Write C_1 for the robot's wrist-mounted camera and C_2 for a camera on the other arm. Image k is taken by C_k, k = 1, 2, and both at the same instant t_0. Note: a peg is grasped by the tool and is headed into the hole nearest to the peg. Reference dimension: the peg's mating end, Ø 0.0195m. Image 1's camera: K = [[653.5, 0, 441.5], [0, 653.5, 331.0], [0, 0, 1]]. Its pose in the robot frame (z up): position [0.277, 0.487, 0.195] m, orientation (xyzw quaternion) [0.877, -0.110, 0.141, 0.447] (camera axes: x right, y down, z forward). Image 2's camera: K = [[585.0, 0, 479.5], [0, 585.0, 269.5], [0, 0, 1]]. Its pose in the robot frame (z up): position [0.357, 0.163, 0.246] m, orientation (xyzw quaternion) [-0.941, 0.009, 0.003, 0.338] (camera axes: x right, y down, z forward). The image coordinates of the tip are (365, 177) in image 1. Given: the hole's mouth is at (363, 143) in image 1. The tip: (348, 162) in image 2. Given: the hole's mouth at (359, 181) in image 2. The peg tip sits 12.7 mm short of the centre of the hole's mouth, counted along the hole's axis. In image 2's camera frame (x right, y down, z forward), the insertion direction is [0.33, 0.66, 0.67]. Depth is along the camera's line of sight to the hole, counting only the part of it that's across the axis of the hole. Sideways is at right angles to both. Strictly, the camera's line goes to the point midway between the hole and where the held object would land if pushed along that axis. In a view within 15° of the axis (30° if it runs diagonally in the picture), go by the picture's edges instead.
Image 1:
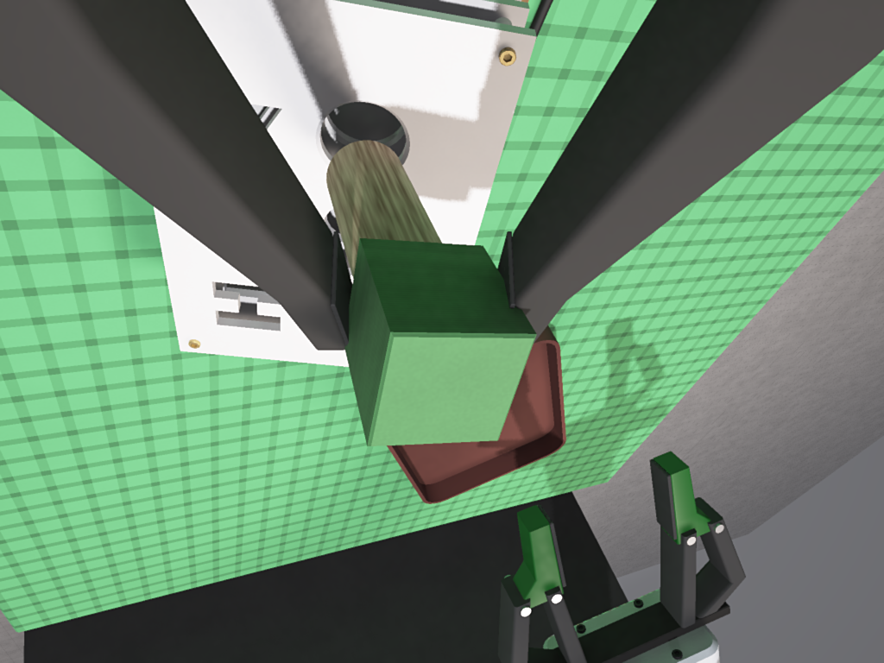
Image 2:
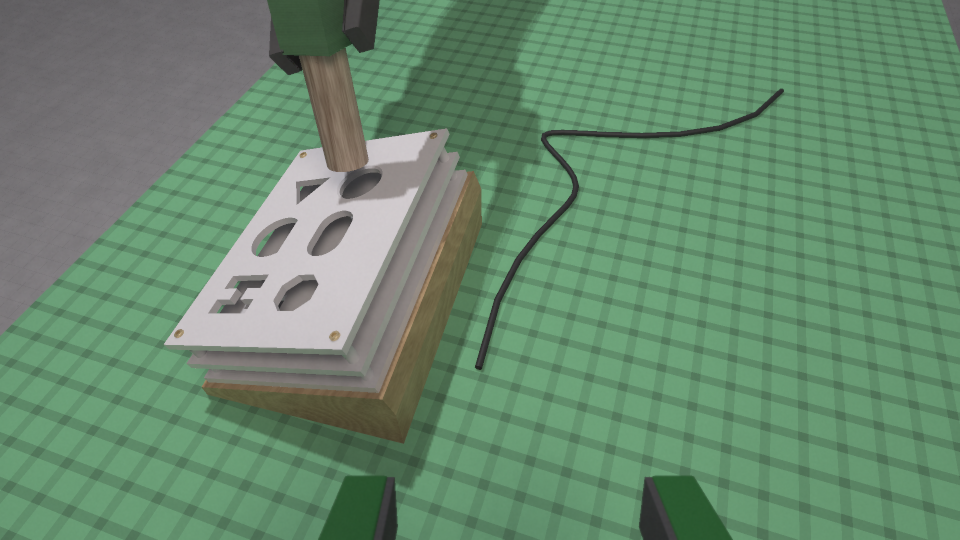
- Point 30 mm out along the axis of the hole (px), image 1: (355, 217)
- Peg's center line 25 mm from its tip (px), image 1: (384, 225)
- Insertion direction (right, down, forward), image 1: [-0.02, -0.76, 0.65]
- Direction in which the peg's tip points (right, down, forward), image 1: [-0.26, -0.60, 0.76]
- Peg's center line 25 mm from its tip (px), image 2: (336, 110)
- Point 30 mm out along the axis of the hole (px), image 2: (328, 130)
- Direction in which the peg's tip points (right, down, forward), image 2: [0.08, 0.81, 0.58]
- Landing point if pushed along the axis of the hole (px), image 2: (360, 183)
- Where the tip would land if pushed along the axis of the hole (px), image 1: (367, 148)
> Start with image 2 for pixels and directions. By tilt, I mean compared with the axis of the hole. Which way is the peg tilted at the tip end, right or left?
Left
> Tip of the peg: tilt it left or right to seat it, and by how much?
Right by 17°
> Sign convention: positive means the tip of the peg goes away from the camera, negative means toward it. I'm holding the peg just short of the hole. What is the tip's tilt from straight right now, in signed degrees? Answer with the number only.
-2
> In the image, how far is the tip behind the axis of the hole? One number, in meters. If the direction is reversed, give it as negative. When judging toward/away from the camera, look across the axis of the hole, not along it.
-0.0020
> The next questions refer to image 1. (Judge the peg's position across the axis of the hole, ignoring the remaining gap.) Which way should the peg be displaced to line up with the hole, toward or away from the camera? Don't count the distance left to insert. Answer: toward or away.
toward
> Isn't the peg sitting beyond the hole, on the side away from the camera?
Yes
